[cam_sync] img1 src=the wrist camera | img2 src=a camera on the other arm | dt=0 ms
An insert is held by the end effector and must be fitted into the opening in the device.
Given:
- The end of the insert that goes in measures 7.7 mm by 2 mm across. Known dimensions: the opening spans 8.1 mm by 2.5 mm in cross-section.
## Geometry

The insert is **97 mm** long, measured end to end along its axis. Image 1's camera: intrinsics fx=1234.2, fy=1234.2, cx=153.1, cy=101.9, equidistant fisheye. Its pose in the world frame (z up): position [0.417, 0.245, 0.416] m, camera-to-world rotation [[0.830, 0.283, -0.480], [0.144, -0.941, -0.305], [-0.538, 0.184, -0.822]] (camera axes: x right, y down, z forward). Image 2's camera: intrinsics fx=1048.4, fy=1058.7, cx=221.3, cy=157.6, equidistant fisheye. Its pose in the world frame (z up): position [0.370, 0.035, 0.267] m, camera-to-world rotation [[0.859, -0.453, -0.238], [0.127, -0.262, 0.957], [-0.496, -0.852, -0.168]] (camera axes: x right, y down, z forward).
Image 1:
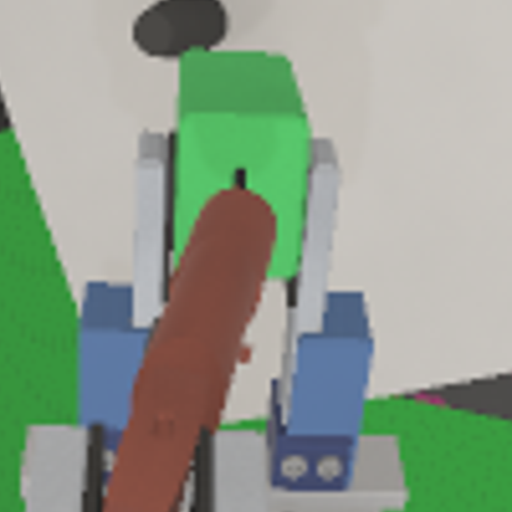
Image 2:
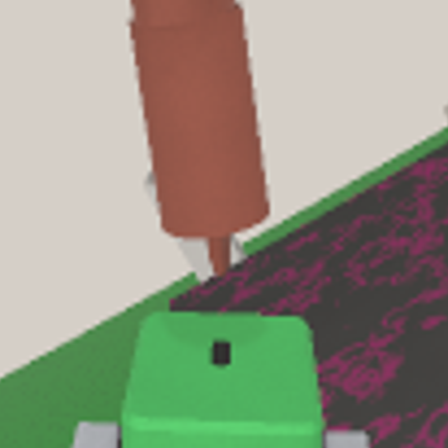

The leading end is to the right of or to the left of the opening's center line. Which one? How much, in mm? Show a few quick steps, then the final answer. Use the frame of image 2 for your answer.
Leading end at x=223, y=267, opening at x=220, y=353
Gap along the axis ≈ 12.2 mm
Pushed straight in, it lands at x=220, y=352
Its miss has a component of 0.4 px to the left
Scale that way ≈ 7.42 px/mm
Offset = 0.4 / 7.42 = 0.1 mm
Final answer: 0.1 mm left
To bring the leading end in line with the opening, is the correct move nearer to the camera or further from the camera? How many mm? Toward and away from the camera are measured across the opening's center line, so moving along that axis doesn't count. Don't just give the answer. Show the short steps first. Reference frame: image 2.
Image 2: leading end at x=223, y=267, opening at x=220, y=353
Image 1: leading end at x=242, y=212, opening at x=239, y=187
Let g be the gap along the axis, d the offset away from image 2's camera, and s the offset to the right in image 2
s ≈ -0.1 mm
In image 2 it looks 11.0 mm out along the axis: 0.9 g + 0.44 d = 11.0
In image 1 it looks 4.5 mm out along the axis: 0.37 g - 0.92 d + 0.15 s = 4.5
Solving: g = 12.2 mm, d = 0.0 mm
Final answer: 0.0 mm
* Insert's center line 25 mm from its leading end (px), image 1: x=222, y=270
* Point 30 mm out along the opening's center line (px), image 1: x=247, y=254
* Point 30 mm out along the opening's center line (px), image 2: x=228, y=135
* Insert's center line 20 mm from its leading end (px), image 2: x=200, y=118
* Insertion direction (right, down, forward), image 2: [-0.03, 0.96, 0.27]
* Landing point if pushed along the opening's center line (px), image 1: x=239, y=186
